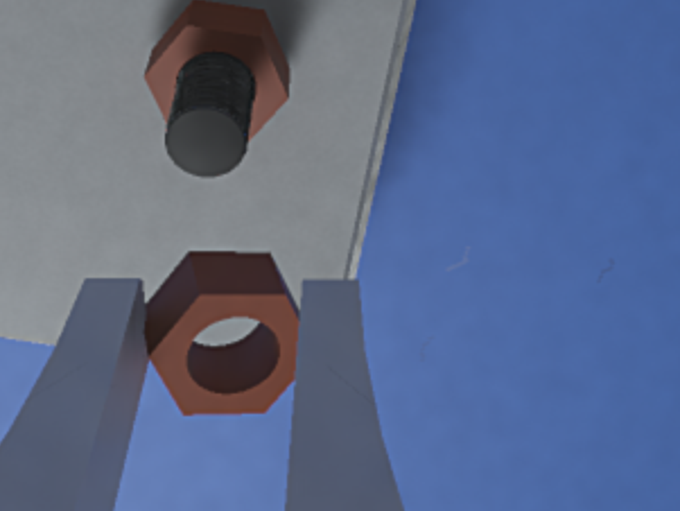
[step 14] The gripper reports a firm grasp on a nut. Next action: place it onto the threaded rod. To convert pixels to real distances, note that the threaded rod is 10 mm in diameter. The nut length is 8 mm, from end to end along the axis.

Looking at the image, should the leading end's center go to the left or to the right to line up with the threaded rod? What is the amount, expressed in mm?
Left, 4.7 mm
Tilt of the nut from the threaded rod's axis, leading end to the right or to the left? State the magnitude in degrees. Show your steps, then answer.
Leading end at (220, 309)
10 mm back along its center line: (236, 365)
If it were straight, that would be at (212, 367)
The difference has a component of 22.9 px to the right
At about 9.39 px/mm, that's 22.9 / 9.39 = 2.4 mm
Its tail end leans asin(2.4 / 10) = 14° that way, so its leading end points to the left
Answer: Left, 14°
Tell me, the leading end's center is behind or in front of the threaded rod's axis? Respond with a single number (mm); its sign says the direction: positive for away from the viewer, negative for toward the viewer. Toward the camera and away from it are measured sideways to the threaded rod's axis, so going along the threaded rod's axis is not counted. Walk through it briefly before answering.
Leading end at (220, 309), threaded rod at (205, 143)
Gap along the axis ≈ 11.8 mm
Pushed straight on, it lands at (228, 249)
Its miss has a component of 100.3 px away from the viewer
Scale that way ≈ 7.07 px/mm
Offset = 100.3 / 7.07 = 14.2 mm
Answer: 14.2
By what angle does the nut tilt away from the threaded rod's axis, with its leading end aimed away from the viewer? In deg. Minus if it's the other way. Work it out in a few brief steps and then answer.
Leading end at (220, 309)
10 mm back along its center line: (236, 365)
If it were straight, that would be at (212, 367)
The difference has a component of 3.5 px toward the viewer
At about 7.31 px/mm, that's 3.5 / 7.31 = 0.5 mm
Its tail end leans asin(0.5 / 10) = 3° that way, so its leading end points away from the viewer
Answer: 3
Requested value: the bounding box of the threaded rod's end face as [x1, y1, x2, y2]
[164, 107, 246, 178]
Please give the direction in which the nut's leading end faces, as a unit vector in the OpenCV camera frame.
[-0.19, -0.46, 0.87]
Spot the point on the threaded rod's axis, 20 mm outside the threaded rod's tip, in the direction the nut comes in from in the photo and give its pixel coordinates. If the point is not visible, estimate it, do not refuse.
(186, 241)
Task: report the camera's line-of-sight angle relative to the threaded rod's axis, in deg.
31°
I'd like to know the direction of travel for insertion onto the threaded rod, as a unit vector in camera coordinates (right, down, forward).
[0.06, -0.48, 0.88]
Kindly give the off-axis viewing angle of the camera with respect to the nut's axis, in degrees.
38°
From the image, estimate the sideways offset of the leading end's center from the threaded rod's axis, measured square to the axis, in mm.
15.0 mm
